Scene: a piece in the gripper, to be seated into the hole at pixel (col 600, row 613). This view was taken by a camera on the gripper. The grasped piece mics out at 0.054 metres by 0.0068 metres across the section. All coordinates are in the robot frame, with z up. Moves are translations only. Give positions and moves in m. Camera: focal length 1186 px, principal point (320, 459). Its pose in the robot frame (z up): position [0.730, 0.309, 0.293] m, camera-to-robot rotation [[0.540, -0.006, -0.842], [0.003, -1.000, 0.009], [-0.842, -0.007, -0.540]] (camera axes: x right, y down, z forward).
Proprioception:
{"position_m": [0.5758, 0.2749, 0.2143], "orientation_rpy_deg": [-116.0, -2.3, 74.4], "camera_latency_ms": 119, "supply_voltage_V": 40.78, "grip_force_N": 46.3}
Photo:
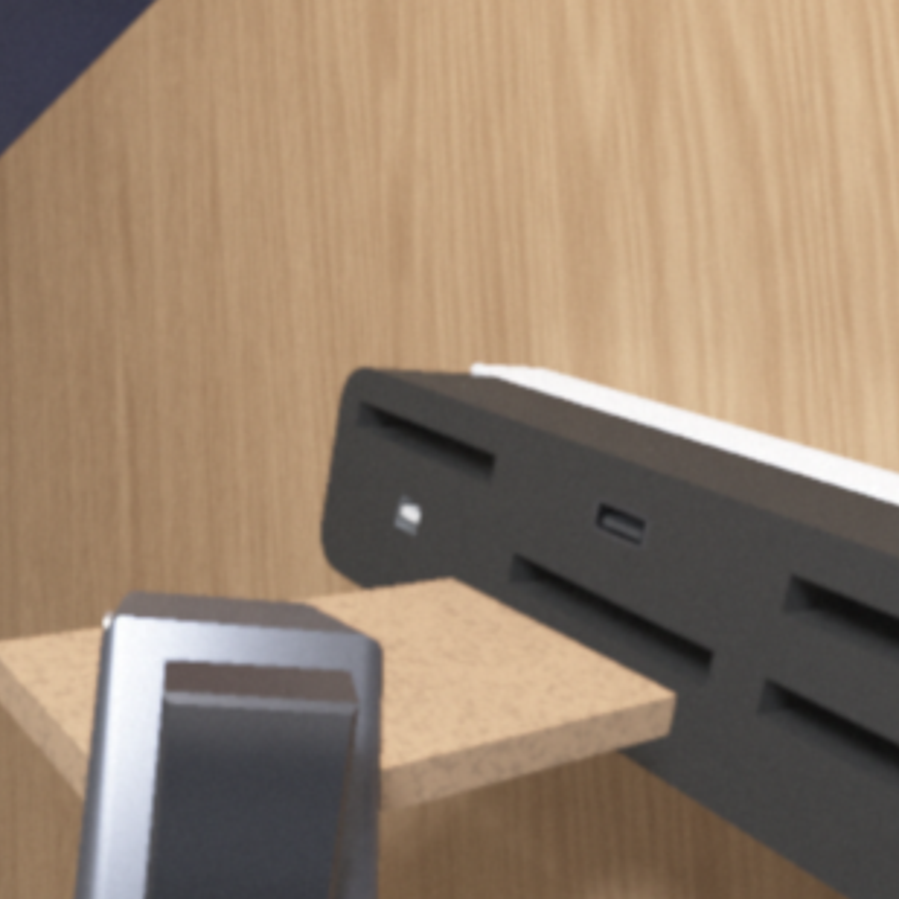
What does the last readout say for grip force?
46.3 N
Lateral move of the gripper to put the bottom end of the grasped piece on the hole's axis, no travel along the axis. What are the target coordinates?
[0.5638, 0.2782, 0.2143]
